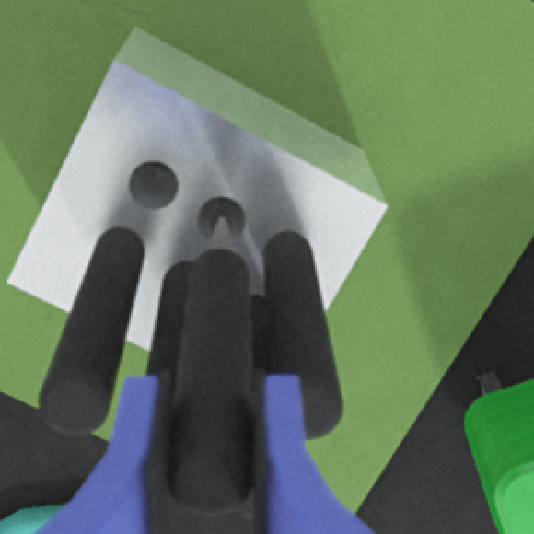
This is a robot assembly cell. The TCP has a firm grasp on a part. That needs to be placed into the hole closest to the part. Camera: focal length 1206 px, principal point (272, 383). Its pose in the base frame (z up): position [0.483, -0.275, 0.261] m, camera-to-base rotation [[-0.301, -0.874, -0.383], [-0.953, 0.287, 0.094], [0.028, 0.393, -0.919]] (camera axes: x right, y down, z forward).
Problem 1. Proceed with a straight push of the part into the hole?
Yes. It's lined up and straight, so guide it straight in.
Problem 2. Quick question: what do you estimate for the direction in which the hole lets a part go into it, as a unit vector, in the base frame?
[0.00, 0.00, -1.00]
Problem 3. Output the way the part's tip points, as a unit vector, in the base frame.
[0.00, 0.00, -1.00]
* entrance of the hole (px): (221, 220)
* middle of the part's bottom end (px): (222, 220)
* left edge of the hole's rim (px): (197, 219)
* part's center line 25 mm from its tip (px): (220, 265)
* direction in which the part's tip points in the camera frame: [-0.03, -0.39, 0.92]
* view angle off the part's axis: 16 deg
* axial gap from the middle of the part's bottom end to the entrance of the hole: 0.2 mm
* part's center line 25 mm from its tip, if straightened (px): (220, 265)
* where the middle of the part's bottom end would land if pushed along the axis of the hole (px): (222, 220)
